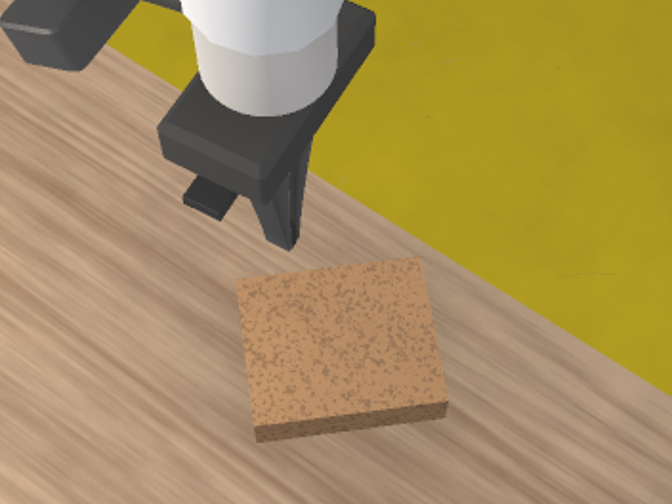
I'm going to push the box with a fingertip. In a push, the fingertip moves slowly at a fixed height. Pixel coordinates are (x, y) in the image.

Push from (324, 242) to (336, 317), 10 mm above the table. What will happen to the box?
It slides along with almost no turn.
